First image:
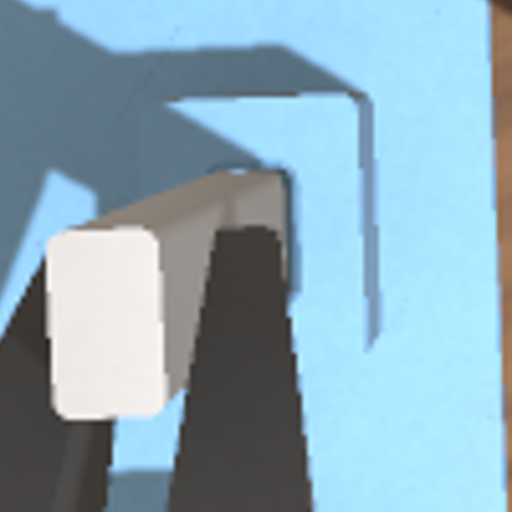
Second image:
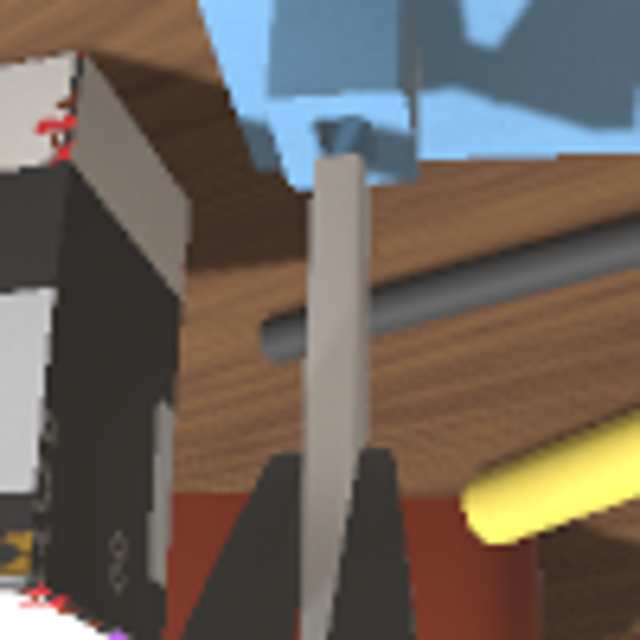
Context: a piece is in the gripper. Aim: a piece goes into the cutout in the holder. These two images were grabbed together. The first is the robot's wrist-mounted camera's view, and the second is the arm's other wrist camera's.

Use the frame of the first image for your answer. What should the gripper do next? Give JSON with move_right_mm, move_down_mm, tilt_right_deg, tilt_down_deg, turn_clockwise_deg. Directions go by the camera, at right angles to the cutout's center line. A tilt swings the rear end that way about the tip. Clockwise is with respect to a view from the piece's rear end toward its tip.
{"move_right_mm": 0.0, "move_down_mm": 0.1, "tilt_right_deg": 0, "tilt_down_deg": 0, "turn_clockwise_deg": 0}

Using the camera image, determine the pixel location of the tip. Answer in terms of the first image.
(244, 237)

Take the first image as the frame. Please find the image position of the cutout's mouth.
(251, 234)

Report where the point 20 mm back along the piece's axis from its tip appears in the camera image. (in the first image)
(199, 265)

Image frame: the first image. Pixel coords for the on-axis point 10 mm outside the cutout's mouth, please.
(231, 246)

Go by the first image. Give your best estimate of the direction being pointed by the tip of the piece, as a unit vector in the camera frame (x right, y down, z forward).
[-0.02, -0.15, 0.99]

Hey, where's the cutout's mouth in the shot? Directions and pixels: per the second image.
(344, 142)

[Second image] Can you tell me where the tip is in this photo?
(342, 176)

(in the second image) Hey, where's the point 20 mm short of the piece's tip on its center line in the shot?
(337, 369)

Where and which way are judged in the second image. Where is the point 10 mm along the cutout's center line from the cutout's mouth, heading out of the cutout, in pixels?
(341, 232)

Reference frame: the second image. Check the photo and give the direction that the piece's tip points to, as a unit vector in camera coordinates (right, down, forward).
[-0.04, -0.96, 0.28]

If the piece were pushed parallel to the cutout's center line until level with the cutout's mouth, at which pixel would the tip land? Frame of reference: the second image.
(344, 142)

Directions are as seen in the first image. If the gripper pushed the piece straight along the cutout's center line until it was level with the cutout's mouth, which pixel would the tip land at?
(252, 233)
